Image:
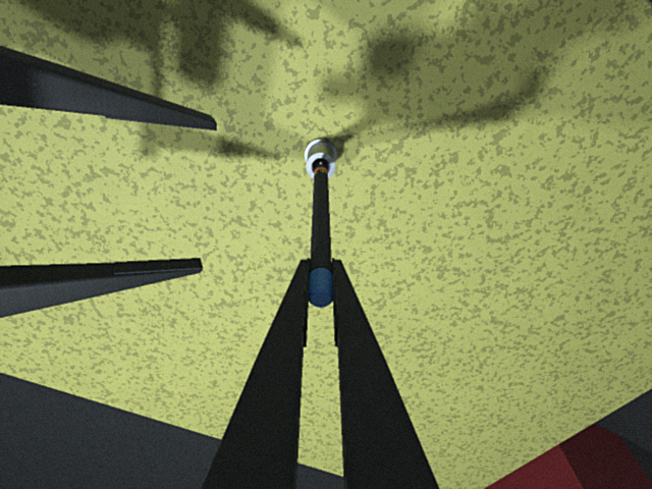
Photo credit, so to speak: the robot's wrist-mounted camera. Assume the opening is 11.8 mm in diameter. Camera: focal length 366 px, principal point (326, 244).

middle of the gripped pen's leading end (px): (321, 163)
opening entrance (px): (320, 167)
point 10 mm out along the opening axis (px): (320, 172)
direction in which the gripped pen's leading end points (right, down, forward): [-0.01, -0.53, 0.85]
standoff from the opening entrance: 2.3 mm
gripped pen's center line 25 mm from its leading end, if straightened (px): (321, 176)
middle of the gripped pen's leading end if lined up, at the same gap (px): (320, 168)
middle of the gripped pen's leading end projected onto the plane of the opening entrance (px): (321, 161)
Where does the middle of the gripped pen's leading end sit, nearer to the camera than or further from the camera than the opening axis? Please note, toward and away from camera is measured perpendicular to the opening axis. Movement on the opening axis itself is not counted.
nearer
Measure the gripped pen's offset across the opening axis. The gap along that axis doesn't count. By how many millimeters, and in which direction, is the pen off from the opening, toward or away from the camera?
3.8 mm toward the camera
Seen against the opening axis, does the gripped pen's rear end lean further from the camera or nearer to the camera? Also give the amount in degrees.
0°
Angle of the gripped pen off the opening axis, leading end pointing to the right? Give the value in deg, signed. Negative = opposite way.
0
